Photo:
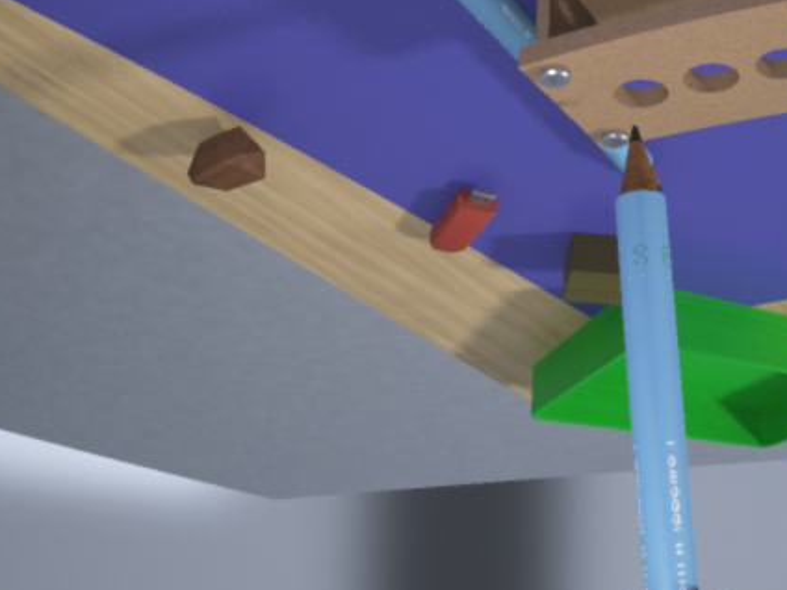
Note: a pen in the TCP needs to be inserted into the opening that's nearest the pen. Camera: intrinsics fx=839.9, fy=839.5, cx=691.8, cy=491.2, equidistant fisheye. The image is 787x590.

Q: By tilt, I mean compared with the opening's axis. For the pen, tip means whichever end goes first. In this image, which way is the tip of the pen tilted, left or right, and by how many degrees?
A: Left, 2 degrees
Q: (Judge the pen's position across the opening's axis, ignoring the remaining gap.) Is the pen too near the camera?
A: No
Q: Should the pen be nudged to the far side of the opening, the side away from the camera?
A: No
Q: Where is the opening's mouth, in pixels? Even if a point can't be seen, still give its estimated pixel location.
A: [641, 94]
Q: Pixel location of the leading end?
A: [634, 126]
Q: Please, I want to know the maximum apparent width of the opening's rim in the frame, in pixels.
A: 55
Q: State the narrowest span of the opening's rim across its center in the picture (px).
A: 28
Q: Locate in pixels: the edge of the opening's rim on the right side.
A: [668, 93]
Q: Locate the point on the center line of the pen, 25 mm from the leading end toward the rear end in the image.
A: [642, 231]
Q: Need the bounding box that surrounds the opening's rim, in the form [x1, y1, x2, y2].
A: [613, 79, 668, 107]
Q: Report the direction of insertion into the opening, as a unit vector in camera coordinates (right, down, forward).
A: [-0.05, -1.00, 0.08]
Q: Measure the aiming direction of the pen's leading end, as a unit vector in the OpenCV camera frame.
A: [-0.08, -0.99, 0.06]
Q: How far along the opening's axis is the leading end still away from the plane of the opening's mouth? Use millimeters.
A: 7.0 mm
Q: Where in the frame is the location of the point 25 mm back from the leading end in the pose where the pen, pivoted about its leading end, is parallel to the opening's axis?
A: [638, 230]
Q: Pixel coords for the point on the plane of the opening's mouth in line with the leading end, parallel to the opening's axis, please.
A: [633, 99]
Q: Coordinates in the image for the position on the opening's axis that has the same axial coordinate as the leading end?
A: [641, 121]
